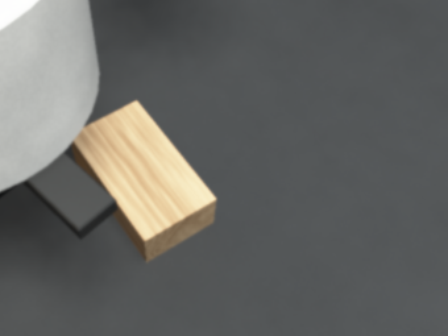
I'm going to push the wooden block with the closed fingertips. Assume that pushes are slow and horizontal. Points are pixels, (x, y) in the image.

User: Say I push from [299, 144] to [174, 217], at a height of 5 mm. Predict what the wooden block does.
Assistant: It slides, and turns clockwise by about 35° (seen from above).
